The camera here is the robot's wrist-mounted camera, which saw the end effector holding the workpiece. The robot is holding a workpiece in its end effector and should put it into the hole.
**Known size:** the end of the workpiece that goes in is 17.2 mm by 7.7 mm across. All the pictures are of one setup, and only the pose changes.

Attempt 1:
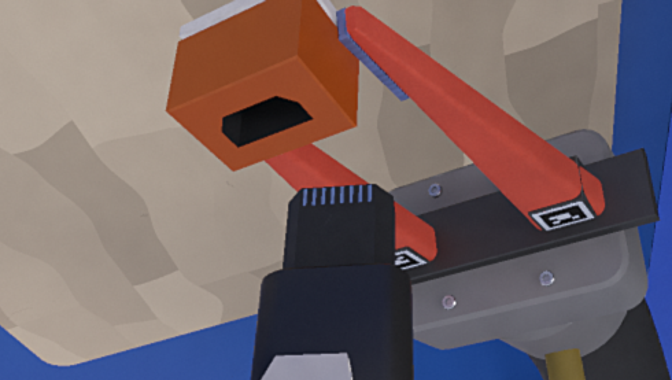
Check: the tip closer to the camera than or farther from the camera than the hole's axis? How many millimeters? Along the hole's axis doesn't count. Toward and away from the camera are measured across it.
closer, 12 mm
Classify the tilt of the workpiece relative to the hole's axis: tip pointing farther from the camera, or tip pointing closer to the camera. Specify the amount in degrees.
farther, 6°

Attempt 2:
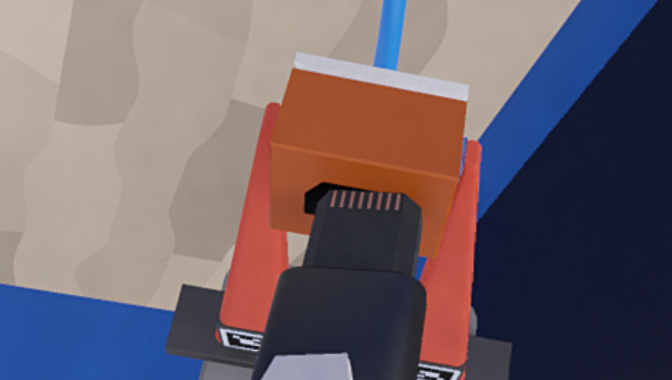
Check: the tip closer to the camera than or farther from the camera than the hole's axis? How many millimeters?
closer, 1 mm
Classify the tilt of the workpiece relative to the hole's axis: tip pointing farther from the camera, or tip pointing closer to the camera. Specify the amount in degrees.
0°
